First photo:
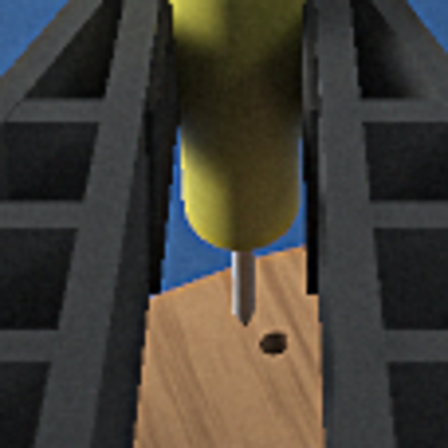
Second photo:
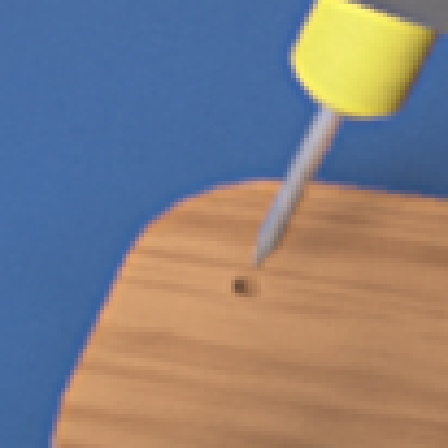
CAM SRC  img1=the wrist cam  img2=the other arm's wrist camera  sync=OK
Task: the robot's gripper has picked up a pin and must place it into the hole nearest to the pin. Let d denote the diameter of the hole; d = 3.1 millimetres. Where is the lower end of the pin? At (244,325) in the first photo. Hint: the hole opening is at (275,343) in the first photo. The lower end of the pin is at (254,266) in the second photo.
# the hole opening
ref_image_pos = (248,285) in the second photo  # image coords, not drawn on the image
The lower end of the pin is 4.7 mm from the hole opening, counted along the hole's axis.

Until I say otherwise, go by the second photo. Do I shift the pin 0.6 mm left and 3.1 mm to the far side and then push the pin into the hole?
No. Tilt the pin's upper end 21 degrees left and 3 degrees to the far side, pivoting on its tip. Then make that move, and push it straight in.
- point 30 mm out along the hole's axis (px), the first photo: (224,96)
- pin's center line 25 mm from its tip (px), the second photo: (357,60)
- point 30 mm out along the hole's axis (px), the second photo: (243,15)
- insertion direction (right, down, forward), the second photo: [0.02, 0.92, 0.39]
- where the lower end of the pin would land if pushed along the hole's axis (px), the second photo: (255,307)
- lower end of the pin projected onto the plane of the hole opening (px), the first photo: (252,362)
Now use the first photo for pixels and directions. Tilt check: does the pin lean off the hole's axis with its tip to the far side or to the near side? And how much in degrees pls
far side, 21 degrees
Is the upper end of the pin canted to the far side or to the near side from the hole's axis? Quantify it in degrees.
near side, 21 degrees
